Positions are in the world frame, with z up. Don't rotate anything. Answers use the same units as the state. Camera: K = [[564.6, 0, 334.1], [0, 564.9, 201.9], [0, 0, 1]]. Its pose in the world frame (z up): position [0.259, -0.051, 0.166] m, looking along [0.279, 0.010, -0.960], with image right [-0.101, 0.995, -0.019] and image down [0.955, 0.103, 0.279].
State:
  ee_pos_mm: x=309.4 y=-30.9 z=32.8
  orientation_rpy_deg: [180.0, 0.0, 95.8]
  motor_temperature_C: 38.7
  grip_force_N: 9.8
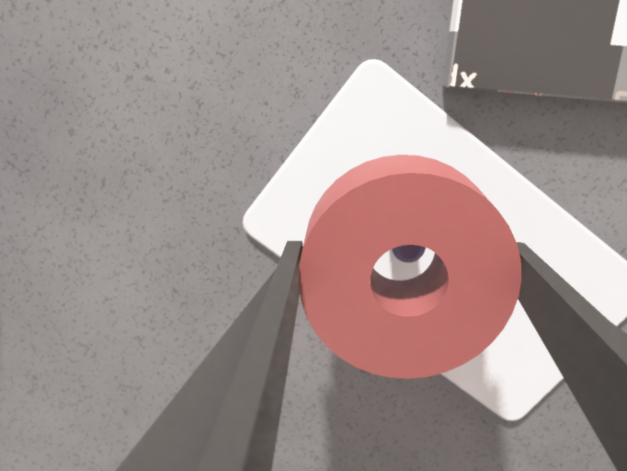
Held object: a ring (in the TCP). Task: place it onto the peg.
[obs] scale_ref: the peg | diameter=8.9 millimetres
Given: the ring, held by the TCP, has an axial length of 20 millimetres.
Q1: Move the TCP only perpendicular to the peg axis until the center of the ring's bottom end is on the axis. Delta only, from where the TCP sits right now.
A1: x=-0.1 y=2.2 z=0.0
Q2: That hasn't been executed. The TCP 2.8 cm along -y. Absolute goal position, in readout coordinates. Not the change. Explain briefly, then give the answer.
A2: Now at x=309.4 y=-30.9 z=32.8
Move by x=0.0 y=-28.0 z=0.0
x: 309.4 + 0.0 = 309.4
y: -30.9 - 28.0 = -58.9
z: 32.8 + 0.0 = 32.8
So: x=309.4 y=-58.9 z=32.8
